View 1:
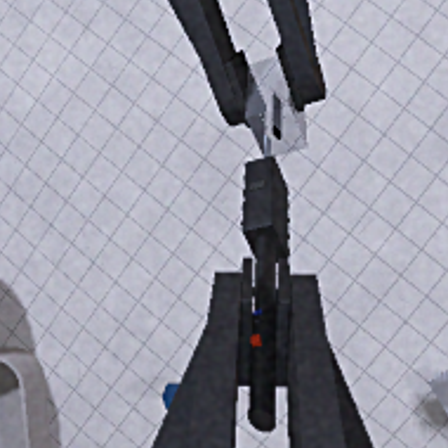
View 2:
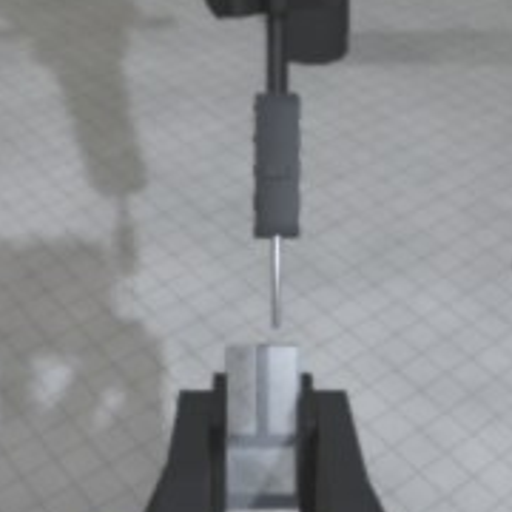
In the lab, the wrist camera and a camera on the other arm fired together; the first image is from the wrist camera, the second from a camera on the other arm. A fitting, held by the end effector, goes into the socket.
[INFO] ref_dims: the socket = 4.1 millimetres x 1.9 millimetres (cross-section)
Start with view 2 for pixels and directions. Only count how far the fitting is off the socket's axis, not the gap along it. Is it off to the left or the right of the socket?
right
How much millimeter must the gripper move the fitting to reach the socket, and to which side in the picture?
2 mm to the left
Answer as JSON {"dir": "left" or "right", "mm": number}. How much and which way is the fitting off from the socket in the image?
{"dir": "right", "mm": 2}
